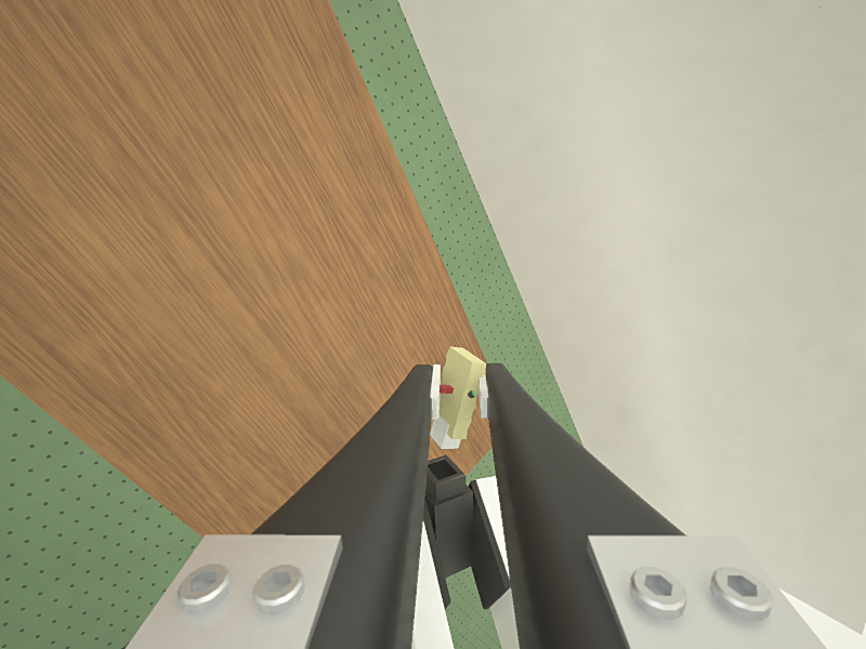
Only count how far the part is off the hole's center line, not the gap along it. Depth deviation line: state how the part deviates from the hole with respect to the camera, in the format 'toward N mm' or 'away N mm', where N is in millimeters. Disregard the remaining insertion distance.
toward 2 mm
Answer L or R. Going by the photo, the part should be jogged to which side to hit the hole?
L
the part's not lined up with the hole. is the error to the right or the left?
to the right
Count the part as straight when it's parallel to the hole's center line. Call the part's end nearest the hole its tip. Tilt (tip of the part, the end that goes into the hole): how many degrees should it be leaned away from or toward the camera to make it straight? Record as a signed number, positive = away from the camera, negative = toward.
6°
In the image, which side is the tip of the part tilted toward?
Left
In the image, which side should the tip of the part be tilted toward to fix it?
Right
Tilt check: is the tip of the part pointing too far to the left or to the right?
left
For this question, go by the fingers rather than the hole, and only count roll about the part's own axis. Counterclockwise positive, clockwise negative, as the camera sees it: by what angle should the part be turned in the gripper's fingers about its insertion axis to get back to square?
-30°
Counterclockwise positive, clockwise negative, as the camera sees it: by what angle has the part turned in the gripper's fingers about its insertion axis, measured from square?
30°
